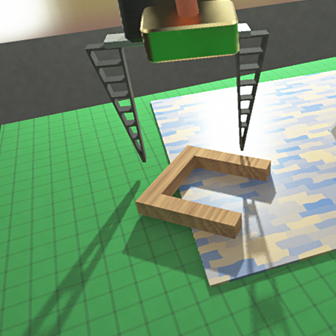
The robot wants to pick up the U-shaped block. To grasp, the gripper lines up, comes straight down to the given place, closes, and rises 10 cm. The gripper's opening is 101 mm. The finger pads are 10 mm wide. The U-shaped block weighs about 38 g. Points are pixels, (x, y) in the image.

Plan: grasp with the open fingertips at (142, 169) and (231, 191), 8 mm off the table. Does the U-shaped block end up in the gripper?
Yes
